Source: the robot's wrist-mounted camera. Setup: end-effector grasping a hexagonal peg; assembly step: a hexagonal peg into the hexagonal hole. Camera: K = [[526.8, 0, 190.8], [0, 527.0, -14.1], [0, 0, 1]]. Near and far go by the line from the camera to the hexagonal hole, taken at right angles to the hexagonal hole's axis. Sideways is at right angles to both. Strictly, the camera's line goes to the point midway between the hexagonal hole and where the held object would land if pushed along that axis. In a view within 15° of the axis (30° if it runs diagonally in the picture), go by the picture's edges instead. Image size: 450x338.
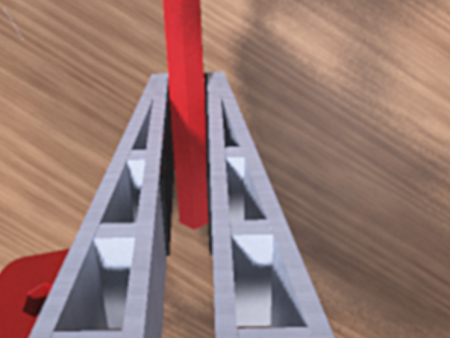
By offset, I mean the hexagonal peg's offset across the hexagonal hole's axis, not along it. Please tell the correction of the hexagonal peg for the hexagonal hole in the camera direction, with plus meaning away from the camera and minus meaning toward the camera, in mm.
+21.7 mm

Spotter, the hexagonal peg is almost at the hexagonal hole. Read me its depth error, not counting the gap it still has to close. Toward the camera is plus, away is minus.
+21.7 mm

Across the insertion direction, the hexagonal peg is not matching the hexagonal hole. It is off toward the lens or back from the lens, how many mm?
Toward the lens, 21.7 mm.

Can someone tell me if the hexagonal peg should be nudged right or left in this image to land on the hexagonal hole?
It should be nudged left.

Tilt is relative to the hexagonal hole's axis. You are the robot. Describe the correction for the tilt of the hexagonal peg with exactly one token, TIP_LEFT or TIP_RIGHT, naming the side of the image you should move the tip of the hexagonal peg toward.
TIP_RIGHT

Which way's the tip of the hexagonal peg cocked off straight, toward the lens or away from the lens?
Away
